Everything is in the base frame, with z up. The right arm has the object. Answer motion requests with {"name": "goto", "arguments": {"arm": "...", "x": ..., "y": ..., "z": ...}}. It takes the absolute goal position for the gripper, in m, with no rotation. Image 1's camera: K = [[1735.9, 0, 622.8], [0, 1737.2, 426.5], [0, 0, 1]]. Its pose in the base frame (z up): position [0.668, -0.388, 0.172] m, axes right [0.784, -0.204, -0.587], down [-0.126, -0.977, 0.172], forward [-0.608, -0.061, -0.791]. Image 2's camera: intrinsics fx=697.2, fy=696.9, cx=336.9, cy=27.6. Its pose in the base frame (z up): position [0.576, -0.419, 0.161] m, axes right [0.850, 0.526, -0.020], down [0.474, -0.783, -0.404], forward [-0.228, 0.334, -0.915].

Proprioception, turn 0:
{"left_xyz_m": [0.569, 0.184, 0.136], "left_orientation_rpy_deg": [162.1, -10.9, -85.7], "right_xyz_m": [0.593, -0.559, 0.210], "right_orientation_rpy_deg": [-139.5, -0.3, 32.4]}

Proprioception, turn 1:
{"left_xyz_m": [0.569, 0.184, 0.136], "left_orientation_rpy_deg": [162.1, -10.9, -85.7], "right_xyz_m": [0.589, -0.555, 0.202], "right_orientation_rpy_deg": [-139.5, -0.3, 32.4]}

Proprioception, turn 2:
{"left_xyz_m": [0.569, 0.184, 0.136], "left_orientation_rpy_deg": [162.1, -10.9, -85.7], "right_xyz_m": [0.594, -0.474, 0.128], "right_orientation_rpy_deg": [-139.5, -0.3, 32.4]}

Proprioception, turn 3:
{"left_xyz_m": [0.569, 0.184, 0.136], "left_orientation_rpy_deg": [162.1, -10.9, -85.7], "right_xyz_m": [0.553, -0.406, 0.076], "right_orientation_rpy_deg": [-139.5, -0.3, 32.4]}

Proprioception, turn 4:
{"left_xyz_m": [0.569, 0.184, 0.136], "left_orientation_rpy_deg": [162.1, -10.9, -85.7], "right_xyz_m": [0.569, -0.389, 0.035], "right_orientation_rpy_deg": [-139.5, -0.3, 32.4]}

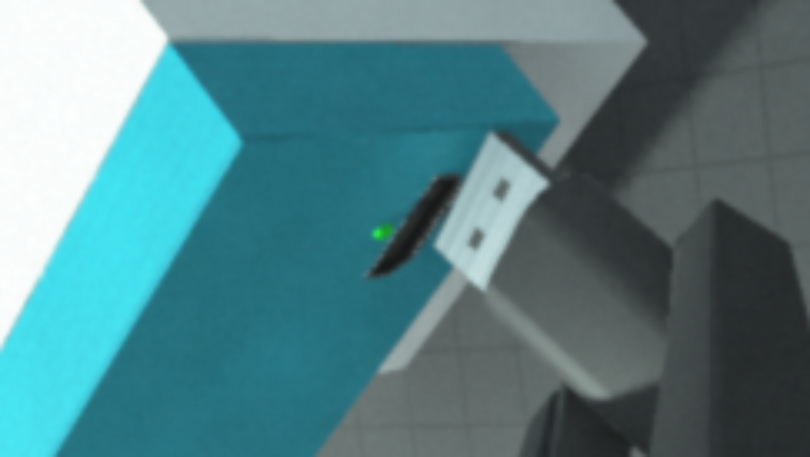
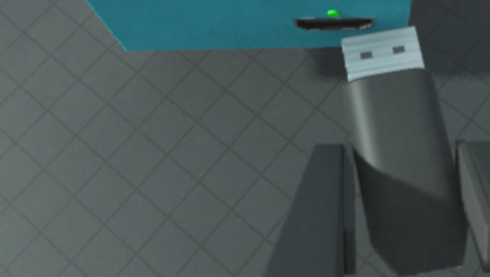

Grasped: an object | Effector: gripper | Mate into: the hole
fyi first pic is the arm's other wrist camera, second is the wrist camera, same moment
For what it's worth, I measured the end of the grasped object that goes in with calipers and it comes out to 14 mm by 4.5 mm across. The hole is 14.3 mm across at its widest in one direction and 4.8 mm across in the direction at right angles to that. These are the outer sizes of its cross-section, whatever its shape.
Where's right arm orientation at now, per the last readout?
[-139.5, -0.3, 32.4]

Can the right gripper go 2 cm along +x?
{"name": "goto", "arguments": {"arm": "right", "x": 0.589, "y": -0.389, "z": 0.035}}

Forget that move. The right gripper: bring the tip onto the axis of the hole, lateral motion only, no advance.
{"name": "goto", "arguments": {"arm": "right", "x": 0.562, "y": -0.393, "z": 0.035}}

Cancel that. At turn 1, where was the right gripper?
[0.589, -0.555, 0.202]

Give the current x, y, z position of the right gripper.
[0.569, -0.389, 0.035]
